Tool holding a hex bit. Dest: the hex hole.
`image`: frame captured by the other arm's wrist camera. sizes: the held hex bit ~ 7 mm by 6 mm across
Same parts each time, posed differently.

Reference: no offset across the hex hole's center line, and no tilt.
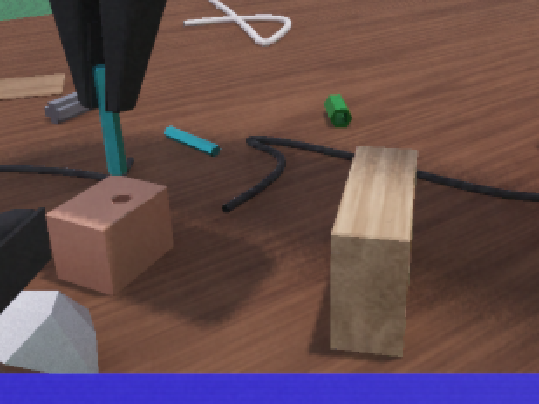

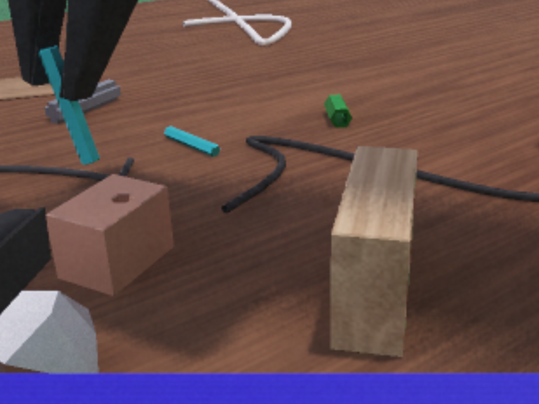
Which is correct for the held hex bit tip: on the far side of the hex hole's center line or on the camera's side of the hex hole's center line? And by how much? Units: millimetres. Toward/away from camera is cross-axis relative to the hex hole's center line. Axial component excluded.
Camera's side, 9.1 mm

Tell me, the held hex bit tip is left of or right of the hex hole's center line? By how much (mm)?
Left, 8.6 mm
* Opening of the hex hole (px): (121, 198)

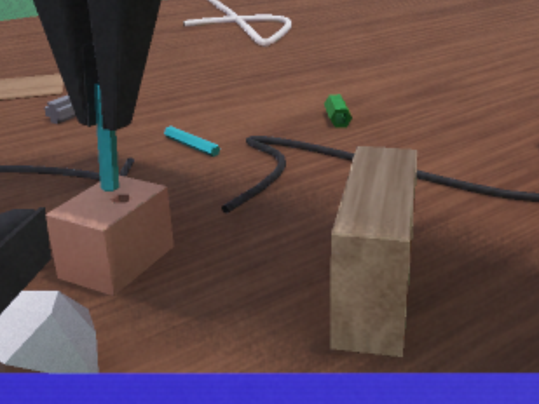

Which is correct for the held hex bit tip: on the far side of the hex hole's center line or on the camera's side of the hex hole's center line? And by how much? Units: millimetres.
Far side, 5.8 mm

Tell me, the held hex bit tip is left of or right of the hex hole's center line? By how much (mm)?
Left, 3.7 mm
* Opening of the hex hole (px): (121, 198)

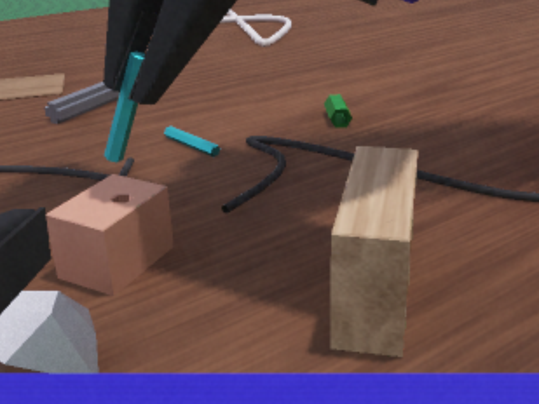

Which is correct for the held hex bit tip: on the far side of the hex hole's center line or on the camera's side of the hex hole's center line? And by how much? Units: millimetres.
Camera's side, 0.9 mm

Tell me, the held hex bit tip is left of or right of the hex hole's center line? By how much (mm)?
Left, 1.0 mm
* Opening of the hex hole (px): (121, 198)

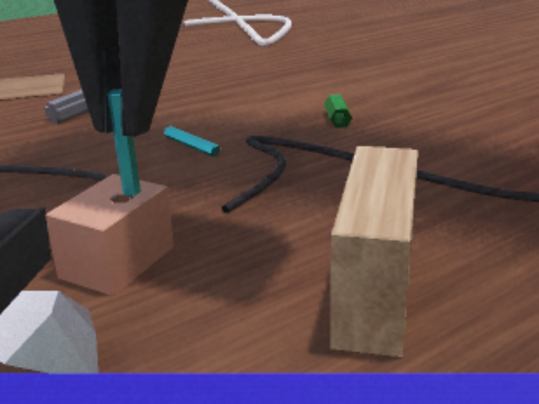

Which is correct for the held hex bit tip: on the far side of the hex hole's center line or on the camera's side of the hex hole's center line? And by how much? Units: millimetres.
Far side, 1.8 mm

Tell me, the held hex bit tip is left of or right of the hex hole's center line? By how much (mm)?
Right, 4.0 mm
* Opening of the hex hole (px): (121, 198)

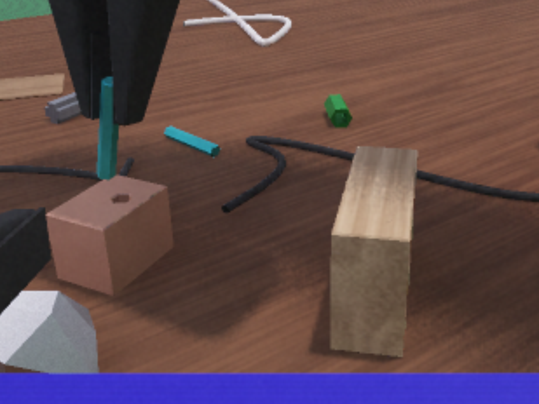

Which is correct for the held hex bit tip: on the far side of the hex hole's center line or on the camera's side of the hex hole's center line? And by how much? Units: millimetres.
Far side, 3.2 mm

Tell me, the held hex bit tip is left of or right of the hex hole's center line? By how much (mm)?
Left, 4.4 mm
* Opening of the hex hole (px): (121, 198)

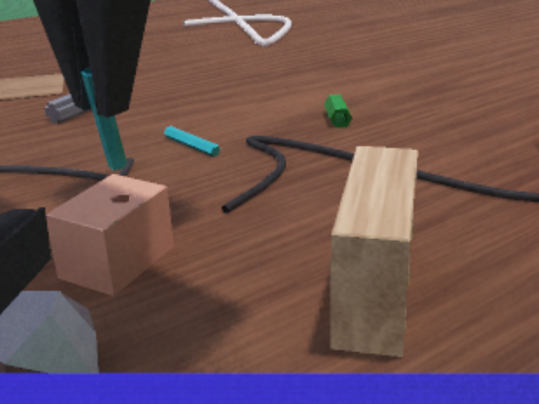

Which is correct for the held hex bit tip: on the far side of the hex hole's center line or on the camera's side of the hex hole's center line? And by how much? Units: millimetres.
Far side, 3.0 mm

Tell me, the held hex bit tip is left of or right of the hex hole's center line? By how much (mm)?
Right, 0.4 mm
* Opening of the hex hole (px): (121, 198)

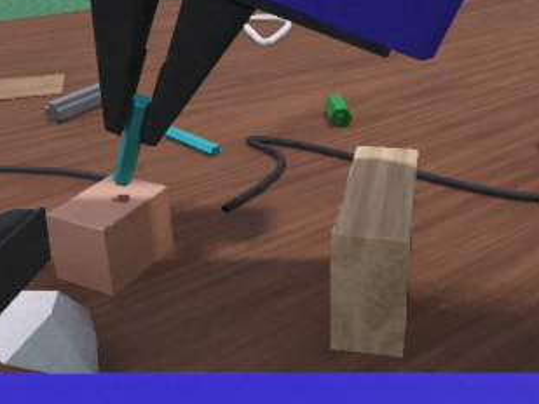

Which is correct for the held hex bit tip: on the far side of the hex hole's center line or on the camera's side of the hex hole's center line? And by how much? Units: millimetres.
Camera's side, 3.8 mm

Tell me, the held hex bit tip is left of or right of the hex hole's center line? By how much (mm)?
Right, 1.0 mm
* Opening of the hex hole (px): (121, 198)
